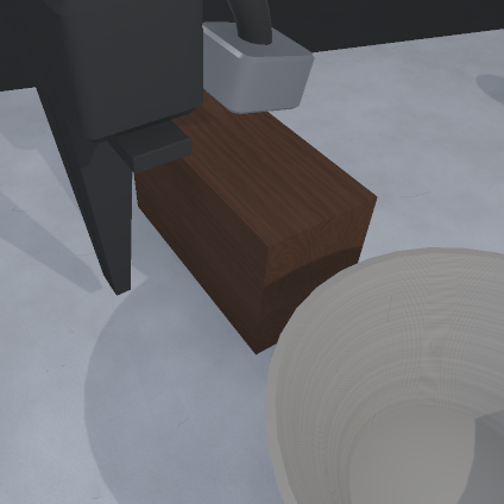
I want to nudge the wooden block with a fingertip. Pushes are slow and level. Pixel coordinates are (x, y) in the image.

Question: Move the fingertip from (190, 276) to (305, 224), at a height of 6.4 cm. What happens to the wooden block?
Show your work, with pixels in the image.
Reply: In the image, it goes mostly right.
The center of mass is at (234, 202). Projected to the push's height, it's at (236, 164).
The push's line passes below the center of mass.
Pushing right, below the center of mass, turns it counterclockwise.
Answer: It slides, and turns counterclockwise by about 25° (seen from above).
